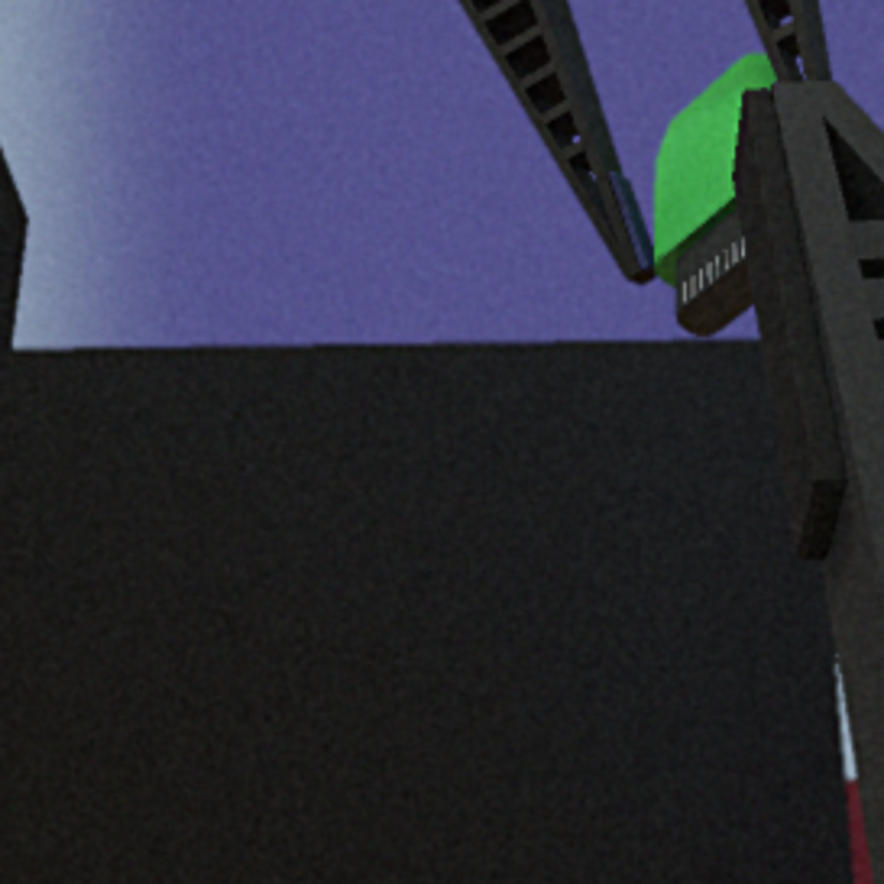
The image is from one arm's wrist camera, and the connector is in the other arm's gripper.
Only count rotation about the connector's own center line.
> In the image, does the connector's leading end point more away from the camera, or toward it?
Toward

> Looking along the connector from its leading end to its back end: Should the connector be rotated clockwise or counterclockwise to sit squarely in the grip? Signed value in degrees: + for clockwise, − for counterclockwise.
17

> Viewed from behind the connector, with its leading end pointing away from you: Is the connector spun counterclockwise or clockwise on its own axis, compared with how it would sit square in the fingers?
Clockwise
